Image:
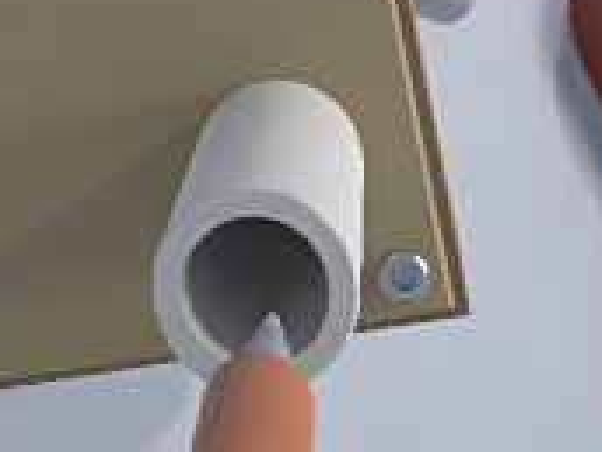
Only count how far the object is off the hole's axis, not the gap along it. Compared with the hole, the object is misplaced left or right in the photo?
Right
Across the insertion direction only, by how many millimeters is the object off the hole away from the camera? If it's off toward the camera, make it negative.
+1.1 mm
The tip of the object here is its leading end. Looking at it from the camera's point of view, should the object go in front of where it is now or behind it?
front
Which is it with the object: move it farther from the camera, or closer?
Move it closer to the camera, 1.1 mm.
